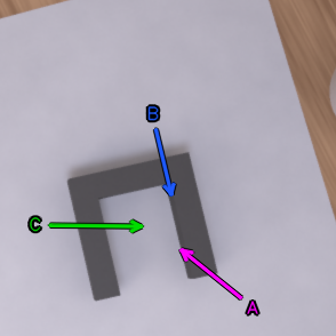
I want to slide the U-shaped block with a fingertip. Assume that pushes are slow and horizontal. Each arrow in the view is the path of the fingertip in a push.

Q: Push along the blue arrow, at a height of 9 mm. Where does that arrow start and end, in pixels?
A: From (156, 129) to (171, 194)

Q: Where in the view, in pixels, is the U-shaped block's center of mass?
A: (138, 215)

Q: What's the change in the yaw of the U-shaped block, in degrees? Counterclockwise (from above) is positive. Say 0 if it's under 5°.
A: -21
